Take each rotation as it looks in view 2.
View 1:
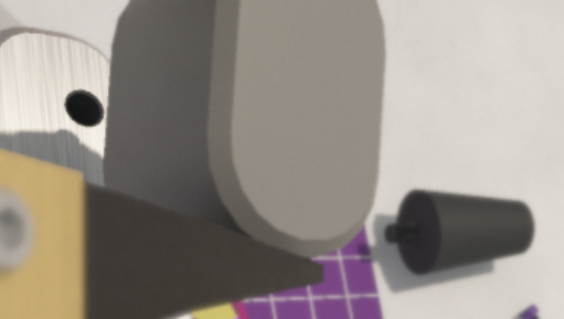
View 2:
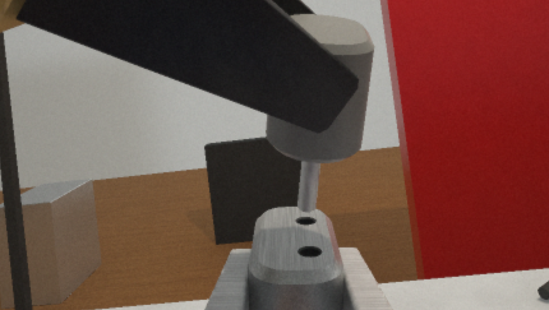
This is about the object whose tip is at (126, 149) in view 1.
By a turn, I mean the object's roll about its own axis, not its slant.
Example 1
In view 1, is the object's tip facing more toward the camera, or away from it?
away

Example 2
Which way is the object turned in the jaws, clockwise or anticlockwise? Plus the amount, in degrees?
4.5° clockwise

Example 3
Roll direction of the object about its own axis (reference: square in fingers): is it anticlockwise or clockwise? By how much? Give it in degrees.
4.5° clockwise
